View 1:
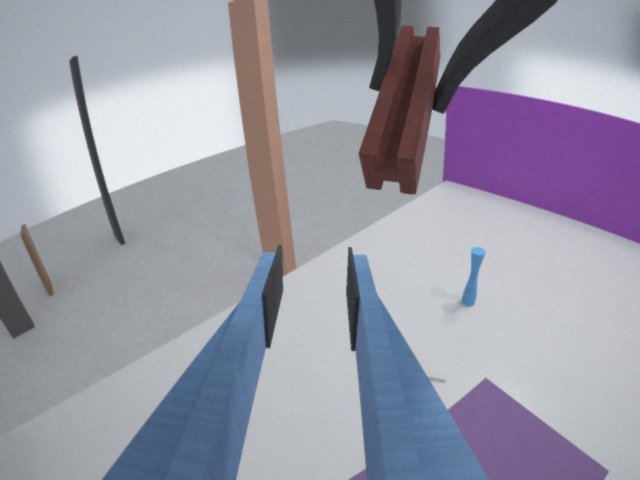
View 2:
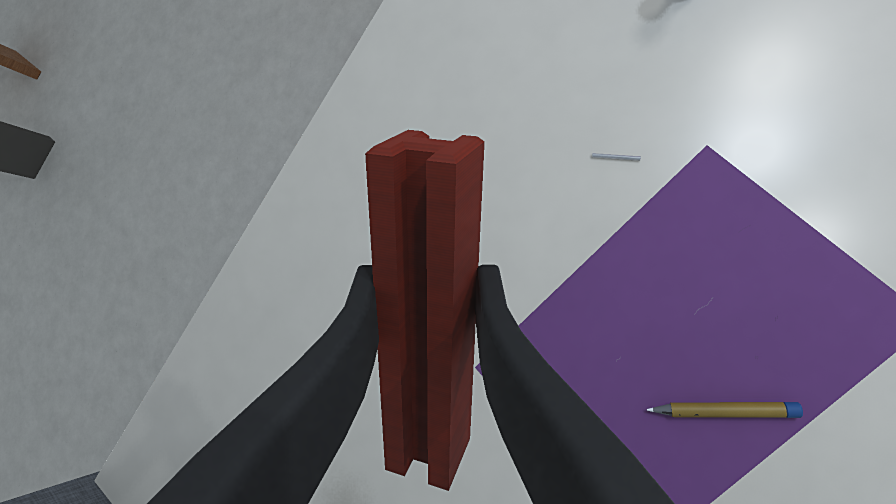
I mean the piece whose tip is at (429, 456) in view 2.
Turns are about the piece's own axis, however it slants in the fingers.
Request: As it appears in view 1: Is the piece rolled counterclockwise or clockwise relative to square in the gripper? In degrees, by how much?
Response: 20 deg counterclockwise
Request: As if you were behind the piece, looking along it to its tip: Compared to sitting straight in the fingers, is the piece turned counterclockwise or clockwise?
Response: clockwise
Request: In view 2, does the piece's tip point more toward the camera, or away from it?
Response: away
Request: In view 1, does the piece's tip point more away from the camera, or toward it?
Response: toward
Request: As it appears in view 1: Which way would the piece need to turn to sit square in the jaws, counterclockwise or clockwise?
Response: clockwise
